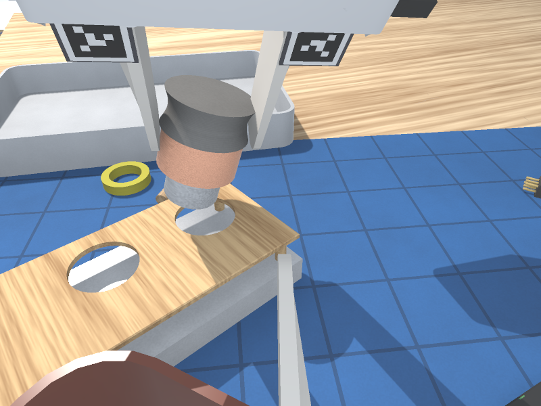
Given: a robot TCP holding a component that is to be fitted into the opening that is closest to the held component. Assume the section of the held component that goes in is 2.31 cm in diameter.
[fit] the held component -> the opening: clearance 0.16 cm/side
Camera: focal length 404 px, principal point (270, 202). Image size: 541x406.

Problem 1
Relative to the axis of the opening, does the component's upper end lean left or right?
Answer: Right
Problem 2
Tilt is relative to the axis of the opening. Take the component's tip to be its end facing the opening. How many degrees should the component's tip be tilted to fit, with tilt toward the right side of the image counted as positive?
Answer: 17°
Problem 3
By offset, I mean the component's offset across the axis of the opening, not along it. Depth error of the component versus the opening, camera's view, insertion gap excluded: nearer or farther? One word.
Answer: farther
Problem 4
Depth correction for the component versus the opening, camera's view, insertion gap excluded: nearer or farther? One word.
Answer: nearer
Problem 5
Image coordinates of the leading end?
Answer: (190, 193)
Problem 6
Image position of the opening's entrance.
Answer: (205, 215)
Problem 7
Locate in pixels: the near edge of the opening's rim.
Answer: (208, 234)
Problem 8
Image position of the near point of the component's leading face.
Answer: (192, 209)
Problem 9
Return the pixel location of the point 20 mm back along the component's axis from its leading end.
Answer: (199, 154)
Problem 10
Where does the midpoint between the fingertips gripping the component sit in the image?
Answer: (205, 136)
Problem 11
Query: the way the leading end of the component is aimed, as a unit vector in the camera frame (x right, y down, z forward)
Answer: [-0.29, 0.79, 0.54]
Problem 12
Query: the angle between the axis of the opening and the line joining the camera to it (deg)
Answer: 51
